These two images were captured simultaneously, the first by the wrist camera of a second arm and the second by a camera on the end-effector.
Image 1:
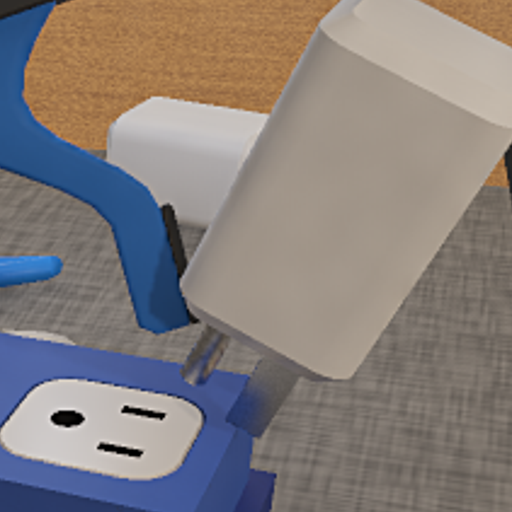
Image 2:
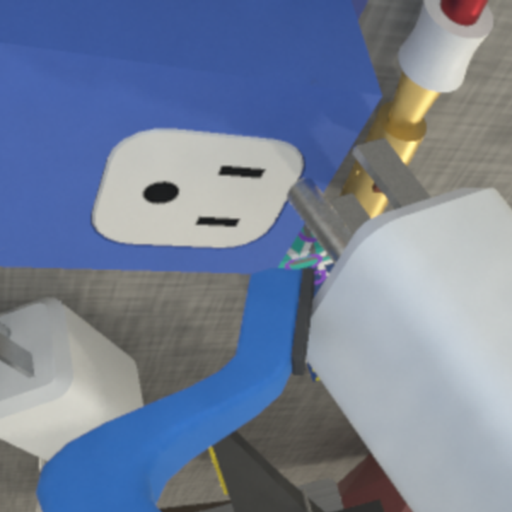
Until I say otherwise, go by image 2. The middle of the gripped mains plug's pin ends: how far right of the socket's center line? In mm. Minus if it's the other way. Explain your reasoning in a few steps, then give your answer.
Tip at (326, 178), socket at (198, 195)
Gap along the axis ≈ 3.4 mm
Pushed straight in, it lands at (321, 161)
Its miss has a component of 128.3 px right
Scale that way ≈ 6.43 px/mm
Offset = 128.3 / 6.43 = 20.0 mm
=> 20.0
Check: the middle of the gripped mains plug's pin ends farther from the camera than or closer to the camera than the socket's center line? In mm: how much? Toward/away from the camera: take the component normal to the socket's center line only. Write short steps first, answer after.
Image 2: tip at (326, 178), socket at (198, 195)
Image 1: tip at (223, 396), socket at (101, 425)
Let g be the gap along the axis, d the offset away from image 2's camera, and s the offset to the right in image 2
s ≈ 20.0 mm
In image 2 it looks 1.0 mm out along the axis: 0.81 g + 0.59 d - 0.05 s = 1.0
In image 1 it looks 5.5 mm out along the axis: 0.86 g - 0.49 d + 0.1 s = 5.5
Solving: g = 3.4 mm, d = -1.2 mm
=> closer, 1.2 mm
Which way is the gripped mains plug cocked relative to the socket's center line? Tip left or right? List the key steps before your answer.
Tip at (326, 178)
30 mm back along its center line: (440, 330)
If it were straight, that would be at (375, 349)
The difference has a component of 70.7 px right
At about 6.87 px/mm, that's 70.7 / 6.87 = 10.3 mm
Its rear end leans asin(10.3 / 30) = 20° that way, so its tip points left
=> left
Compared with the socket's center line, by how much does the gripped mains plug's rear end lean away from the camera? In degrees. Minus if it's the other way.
8
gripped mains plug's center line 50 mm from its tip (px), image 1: (394, 114)
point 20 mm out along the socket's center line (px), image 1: (108, 312)
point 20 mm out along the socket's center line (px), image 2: (222, 305)
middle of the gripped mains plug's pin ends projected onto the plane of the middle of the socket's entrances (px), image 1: (221, 414)
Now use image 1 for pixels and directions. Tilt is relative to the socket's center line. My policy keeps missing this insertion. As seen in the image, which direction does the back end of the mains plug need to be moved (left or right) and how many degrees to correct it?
Left, 21 degrees
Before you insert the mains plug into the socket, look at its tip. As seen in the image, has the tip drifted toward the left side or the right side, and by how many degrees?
The left side, 21 degrees
